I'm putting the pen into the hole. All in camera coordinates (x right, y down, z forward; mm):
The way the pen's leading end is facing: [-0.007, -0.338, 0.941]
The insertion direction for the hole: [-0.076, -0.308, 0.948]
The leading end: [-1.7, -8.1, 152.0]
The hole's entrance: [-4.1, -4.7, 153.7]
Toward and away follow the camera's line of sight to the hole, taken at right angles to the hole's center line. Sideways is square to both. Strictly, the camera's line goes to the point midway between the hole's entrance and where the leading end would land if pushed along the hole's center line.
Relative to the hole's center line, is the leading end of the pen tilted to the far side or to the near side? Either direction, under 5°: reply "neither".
neither

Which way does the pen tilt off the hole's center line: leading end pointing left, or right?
Right

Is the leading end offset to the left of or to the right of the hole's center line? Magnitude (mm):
3 mm right

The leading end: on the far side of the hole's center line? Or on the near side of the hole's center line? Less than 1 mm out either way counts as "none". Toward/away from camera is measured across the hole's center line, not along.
Near side
